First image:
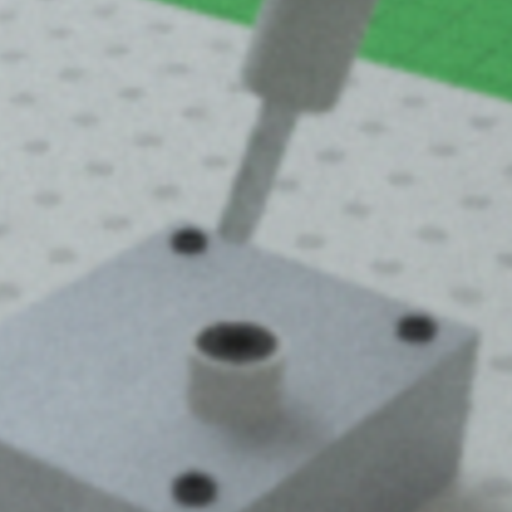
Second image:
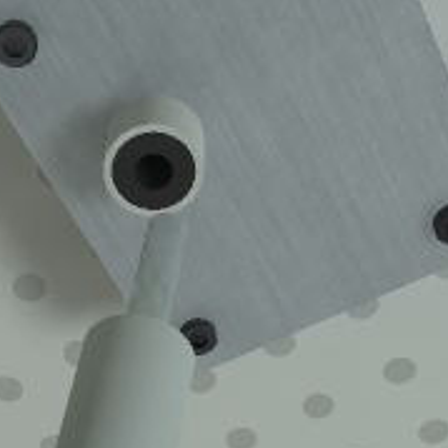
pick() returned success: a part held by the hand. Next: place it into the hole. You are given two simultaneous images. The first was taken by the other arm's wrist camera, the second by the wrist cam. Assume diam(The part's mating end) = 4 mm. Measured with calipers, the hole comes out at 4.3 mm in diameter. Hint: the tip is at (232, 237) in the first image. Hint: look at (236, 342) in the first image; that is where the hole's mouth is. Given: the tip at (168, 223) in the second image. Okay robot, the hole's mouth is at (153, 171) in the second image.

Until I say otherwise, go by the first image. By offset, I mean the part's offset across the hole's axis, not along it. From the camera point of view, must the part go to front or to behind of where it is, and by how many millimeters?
To front, 1.5 mm

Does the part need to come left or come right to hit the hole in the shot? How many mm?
Right, 1.1 mm

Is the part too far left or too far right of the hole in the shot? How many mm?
Left, 1.1 mm

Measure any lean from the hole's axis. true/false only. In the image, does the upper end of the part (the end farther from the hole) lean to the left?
false

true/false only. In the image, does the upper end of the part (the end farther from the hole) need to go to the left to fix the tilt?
true

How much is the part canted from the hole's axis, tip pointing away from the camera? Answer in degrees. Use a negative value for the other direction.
+1

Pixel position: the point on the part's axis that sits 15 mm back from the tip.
(278, 113)

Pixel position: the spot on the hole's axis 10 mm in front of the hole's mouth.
(241, 262)

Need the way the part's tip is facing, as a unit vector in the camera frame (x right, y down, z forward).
[-0.25, 0.73, 0.64]

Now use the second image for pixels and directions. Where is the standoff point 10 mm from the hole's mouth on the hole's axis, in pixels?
(151, 216)

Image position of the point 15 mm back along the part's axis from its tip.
(144, 330)

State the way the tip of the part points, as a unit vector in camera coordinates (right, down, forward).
[0.19, -0.79, 0.58]

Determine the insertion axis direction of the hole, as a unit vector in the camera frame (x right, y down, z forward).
[0.06, -0.65, 0.76]

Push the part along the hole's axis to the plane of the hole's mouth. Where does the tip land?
(170, 169)

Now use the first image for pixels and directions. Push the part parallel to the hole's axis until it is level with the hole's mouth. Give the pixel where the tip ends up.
(227, 335)

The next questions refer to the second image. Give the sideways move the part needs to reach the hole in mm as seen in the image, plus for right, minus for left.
-1.8 mm
